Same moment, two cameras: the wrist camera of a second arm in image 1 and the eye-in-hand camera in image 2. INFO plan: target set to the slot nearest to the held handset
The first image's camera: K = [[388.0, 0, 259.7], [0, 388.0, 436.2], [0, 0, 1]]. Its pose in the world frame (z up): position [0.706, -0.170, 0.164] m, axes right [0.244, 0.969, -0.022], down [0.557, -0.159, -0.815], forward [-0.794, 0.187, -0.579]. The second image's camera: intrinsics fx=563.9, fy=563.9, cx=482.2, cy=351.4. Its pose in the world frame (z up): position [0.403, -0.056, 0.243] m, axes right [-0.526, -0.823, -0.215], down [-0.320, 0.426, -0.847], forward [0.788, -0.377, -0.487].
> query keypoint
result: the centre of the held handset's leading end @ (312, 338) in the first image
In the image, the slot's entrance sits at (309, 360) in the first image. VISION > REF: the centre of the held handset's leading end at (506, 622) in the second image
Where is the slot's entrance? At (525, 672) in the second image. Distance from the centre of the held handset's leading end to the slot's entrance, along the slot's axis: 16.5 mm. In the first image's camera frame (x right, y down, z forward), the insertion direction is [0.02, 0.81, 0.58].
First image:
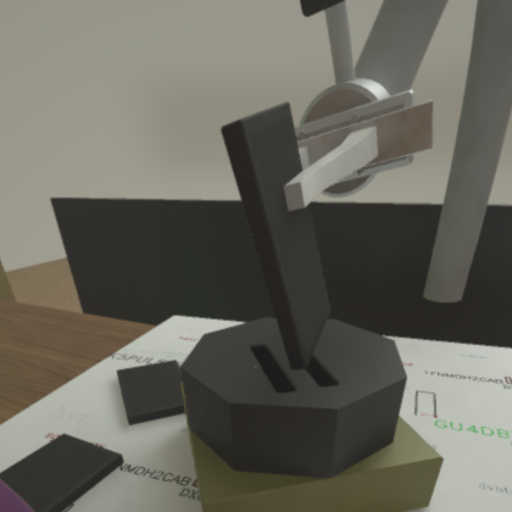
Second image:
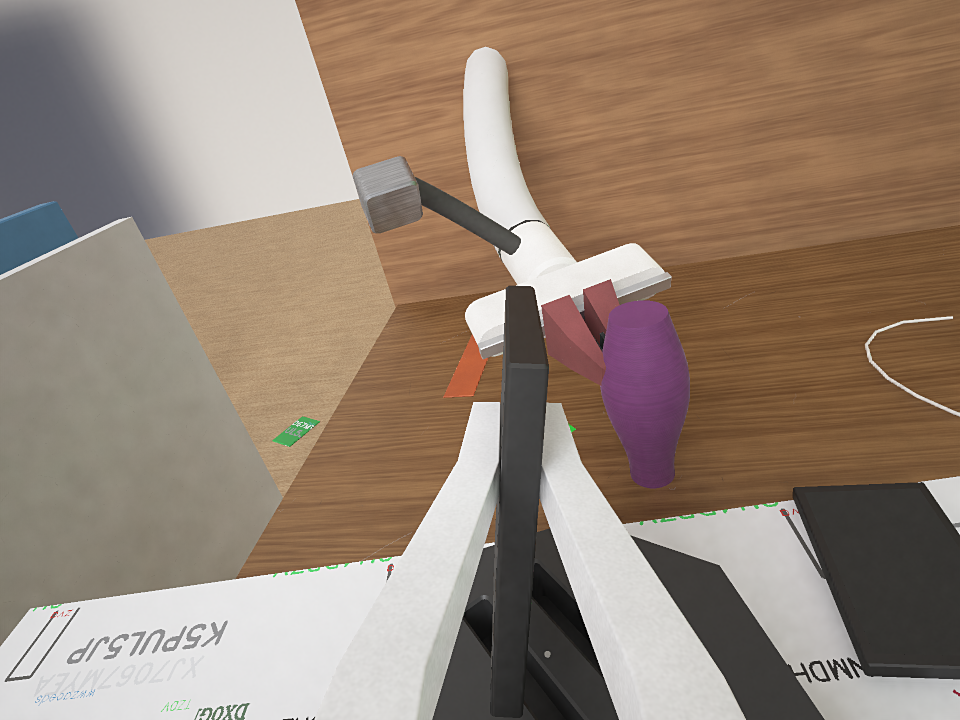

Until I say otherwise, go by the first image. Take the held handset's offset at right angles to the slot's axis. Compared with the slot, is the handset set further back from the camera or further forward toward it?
Further forward
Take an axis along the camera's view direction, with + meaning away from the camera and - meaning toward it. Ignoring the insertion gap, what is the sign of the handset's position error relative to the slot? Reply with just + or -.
-
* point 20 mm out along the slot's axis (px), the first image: (310, 327)
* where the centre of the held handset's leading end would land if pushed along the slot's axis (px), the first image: (311, 366)
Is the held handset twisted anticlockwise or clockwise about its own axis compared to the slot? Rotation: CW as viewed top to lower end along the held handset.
clockwise
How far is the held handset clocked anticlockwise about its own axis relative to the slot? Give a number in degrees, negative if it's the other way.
-34
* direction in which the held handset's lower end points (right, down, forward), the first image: [0.30, 0.74, 0.61]
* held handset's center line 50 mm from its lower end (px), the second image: (513, 488)
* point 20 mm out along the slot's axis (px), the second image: (513, 634)
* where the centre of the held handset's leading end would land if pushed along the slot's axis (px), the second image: (515, 653)
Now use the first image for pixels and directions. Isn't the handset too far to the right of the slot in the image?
Yes
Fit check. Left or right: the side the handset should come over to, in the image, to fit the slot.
Left
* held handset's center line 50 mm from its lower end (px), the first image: (290, 245)
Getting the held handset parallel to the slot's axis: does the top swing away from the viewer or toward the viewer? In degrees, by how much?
away, 6 degrees
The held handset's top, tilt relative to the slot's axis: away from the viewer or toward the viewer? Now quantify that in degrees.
toward, 6 degrees
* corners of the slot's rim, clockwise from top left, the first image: (284, 341), (299, 340), (339, 384), (320, 386)
